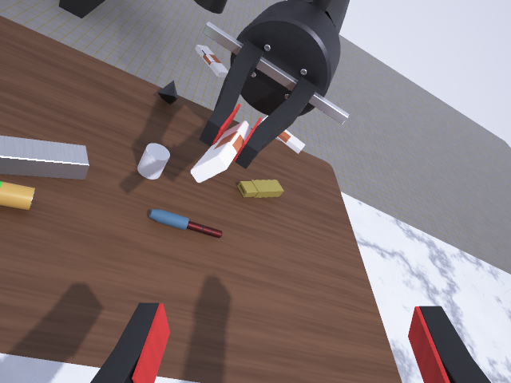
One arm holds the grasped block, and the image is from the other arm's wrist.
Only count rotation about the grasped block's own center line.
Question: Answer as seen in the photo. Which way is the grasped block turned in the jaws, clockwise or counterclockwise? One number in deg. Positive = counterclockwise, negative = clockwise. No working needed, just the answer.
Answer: -28
